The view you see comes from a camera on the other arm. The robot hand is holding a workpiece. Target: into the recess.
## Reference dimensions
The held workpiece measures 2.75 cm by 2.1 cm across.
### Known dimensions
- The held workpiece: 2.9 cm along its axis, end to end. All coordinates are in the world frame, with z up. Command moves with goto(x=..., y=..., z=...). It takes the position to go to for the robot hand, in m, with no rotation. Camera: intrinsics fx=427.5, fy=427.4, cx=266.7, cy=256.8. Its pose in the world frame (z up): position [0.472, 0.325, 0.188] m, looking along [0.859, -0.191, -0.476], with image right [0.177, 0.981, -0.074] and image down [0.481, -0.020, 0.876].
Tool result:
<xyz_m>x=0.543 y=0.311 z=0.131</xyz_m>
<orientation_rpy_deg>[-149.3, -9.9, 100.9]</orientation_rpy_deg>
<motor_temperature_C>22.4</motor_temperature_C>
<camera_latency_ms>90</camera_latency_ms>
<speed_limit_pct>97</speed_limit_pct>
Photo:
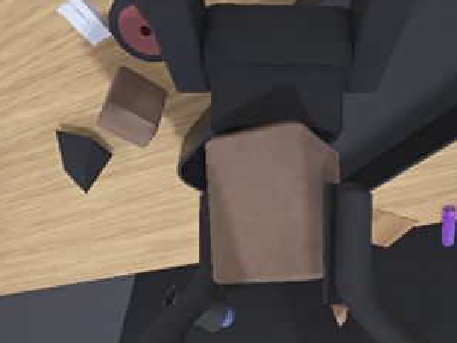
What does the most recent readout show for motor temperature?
22.4 C
